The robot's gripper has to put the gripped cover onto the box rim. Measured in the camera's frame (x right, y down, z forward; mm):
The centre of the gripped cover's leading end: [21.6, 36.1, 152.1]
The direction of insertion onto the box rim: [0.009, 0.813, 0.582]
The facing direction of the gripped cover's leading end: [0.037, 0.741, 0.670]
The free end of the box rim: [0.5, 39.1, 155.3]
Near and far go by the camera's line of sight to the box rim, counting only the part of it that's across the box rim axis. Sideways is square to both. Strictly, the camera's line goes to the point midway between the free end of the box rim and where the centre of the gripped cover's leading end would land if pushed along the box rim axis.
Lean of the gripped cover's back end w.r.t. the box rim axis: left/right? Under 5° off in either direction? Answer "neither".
neither

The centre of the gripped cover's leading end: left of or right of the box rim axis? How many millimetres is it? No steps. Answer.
Right, 21.2 mm

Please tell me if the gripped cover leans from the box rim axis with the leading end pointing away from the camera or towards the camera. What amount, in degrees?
Away, 7°
